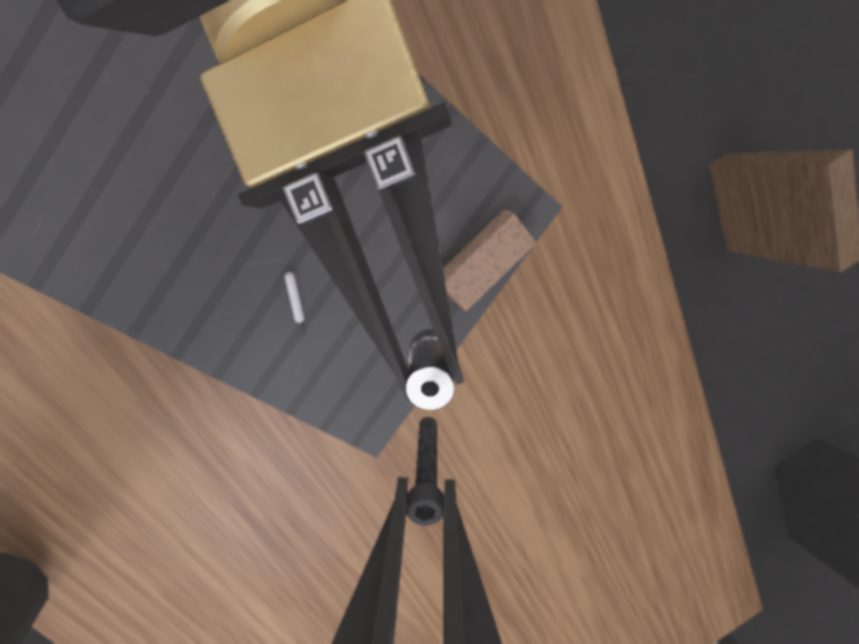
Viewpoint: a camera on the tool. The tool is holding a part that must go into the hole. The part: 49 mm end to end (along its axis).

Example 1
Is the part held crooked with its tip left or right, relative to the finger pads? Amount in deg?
1° left
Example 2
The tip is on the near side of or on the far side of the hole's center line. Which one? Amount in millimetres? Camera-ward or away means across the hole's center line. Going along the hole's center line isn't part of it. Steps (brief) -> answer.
Tip at (428,424), hole at (429,389)
Gap along the axis ≈ 21.9 mm
Pushed straight in, it lands at (429,396)
Its miss has a component of 7.4 px to the far side
Scale that way ≈ 1.89 px/mm
Offset = 7.4 / 1.89 = 3.9 mm
Answer: 3.9 mm to the far side
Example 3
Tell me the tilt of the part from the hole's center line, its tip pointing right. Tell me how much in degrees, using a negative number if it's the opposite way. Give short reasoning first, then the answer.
Tip at (428,424)
30 mm back along its center line: (426,472)
If it were straight, that would be at (425,472)
The difference has a component of 0.9 px right
At about 2.79 px/mm, that's 0.9 / 2.79 = 0.3 mm
Its rear end leans asin(0.3 / 30) = 1° that way, so its tip points left
Answer: -1
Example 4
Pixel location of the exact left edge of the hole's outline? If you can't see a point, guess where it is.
(419,388)
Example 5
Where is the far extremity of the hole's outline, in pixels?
(429,397)
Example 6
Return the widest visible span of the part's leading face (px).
18
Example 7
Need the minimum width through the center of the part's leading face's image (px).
15
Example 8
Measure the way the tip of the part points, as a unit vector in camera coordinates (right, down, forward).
[0.02, -0.38, 0.93]
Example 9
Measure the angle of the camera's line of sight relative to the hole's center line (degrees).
30
